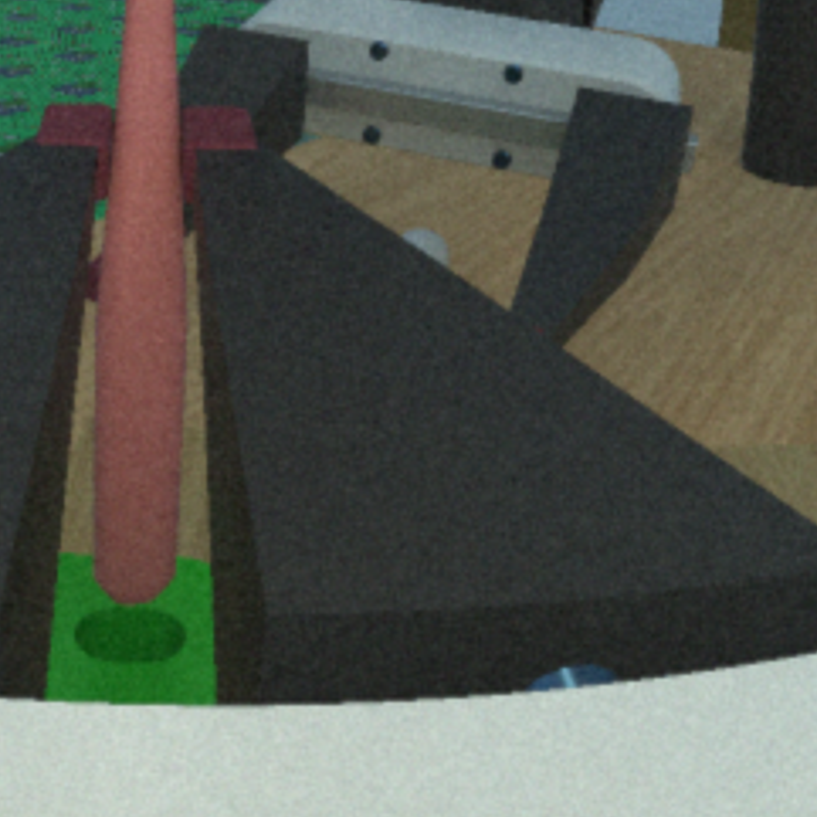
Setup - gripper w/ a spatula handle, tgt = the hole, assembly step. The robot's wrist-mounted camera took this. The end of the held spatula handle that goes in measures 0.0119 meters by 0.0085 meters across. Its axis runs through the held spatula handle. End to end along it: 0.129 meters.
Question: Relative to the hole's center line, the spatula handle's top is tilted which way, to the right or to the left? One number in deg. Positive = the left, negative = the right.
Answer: 0.0

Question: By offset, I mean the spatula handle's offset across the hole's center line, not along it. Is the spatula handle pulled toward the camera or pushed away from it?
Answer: pushed

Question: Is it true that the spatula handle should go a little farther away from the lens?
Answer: No

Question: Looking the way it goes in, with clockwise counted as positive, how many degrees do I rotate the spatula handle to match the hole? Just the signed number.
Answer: +15.9

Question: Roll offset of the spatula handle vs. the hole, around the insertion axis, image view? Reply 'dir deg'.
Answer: ccw 15.9

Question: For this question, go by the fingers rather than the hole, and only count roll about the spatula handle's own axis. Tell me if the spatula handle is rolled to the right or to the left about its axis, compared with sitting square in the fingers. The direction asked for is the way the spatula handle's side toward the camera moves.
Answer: Right

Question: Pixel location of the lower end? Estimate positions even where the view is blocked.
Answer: x=133, y=593

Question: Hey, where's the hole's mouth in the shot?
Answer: x=130, y=634

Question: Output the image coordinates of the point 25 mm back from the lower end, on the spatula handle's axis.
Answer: x=137, y=450

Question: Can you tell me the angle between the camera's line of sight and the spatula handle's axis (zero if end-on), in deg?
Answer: 51.2

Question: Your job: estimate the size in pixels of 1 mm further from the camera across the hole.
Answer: 4.4

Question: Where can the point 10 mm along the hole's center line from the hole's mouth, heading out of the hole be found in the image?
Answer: x=131, y=581

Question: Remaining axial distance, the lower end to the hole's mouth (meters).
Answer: 0.0040 m

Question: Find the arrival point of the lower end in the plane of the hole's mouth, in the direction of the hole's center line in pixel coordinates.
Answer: x=133, y=614
